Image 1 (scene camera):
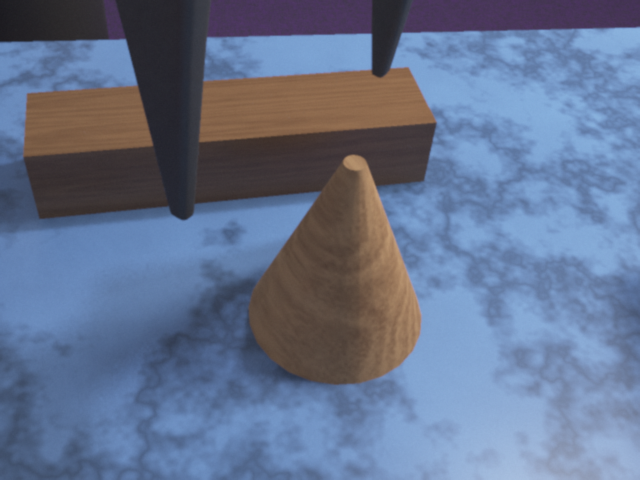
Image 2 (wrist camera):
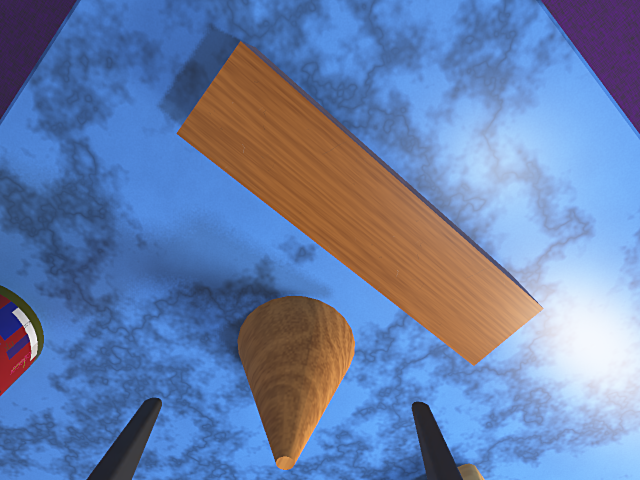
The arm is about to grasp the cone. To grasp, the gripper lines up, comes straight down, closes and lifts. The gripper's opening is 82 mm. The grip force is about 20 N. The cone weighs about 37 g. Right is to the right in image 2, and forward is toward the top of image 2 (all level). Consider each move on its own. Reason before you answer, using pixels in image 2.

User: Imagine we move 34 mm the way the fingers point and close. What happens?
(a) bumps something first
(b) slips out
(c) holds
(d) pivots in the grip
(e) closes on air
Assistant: Open fingertips: (192, 340) and (394, 343)
Their height above the table: 27 mm
Way in: clear.
Between the pads: nothing. They close 2 mm to the side of it.
Answer: e

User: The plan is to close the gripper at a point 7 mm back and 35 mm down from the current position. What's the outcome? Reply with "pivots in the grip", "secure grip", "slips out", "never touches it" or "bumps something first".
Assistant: Open fingertips: (195, 353) and (393, 356)
Their height above the table: 26 mm
Way in: clear.
The fingers overlap it by 13 mm from their tips.
They meet a corner or a slope.
That's too steep for friction to hold.
Answer: slips out

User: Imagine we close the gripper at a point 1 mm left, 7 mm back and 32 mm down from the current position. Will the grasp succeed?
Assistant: Open fingertips: (189, 356) and (390, 359)
Their height above the table: 29 mm
Way in: clear.
The fingers overlap it by 10 mm from their tips.
They only catch its edge, so the first finger pushes it aside.
Answer: No.
